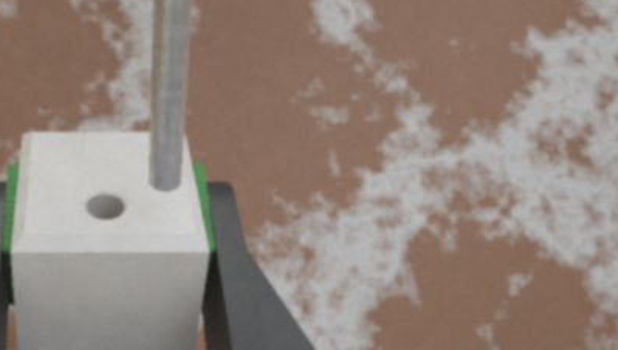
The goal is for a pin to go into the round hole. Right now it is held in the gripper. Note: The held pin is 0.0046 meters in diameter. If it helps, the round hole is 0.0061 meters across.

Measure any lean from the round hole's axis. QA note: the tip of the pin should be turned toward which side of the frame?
Left
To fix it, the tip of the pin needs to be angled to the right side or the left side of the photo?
It needs to be angled to the left side.
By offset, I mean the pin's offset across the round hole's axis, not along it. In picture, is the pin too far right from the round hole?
Yes
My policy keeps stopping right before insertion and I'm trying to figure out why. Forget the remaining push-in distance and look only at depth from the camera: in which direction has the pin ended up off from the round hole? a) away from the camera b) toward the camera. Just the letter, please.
b
